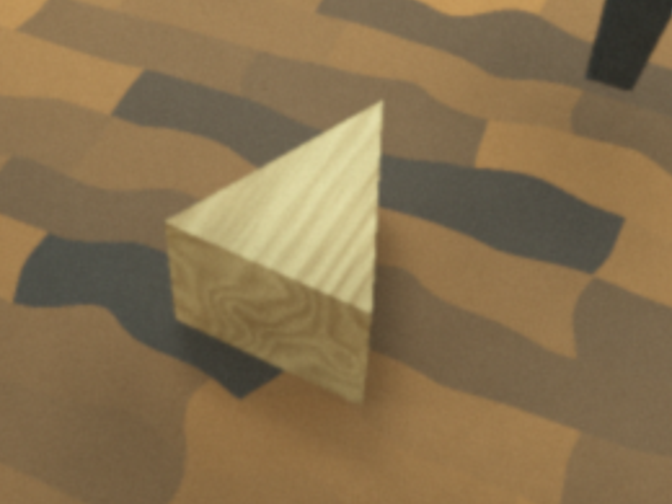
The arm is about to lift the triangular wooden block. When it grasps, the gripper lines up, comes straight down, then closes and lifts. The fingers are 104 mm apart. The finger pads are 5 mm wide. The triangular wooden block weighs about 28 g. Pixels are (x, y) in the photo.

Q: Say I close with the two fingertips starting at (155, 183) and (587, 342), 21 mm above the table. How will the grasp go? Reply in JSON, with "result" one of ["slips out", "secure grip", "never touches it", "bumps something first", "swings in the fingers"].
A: {"result": "secure grip"}
